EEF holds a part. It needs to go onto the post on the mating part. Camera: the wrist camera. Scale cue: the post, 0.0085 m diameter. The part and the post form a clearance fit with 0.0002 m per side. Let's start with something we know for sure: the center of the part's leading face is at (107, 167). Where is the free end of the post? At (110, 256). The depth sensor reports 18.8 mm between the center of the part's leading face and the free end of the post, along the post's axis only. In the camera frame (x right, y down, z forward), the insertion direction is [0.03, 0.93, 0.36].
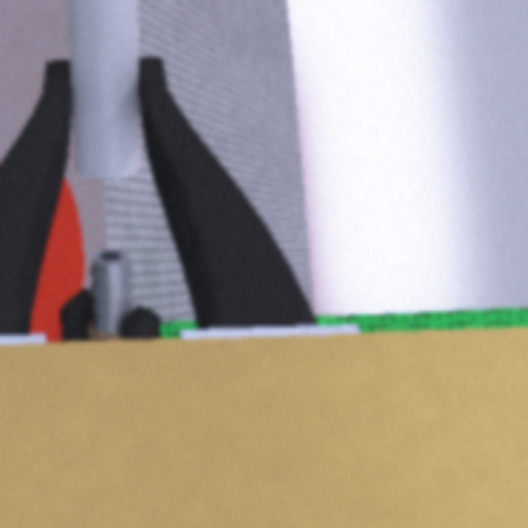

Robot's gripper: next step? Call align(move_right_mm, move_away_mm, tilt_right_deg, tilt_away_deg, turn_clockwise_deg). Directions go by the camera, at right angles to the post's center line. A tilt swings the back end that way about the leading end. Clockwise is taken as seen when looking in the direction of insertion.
align(0.0, 0.2, 0, 0, 0)
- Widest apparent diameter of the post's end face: 34 px
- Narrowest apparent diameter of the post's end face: 17 px
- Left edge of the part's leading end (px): (75, 168)
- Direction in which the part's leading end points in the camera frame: [0.03, 0.93, 0.36]
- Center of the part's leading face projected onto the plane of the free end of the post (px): (110, 256)
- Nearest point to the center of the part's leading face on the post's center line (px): (107, 167)
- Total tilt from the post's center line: 0°
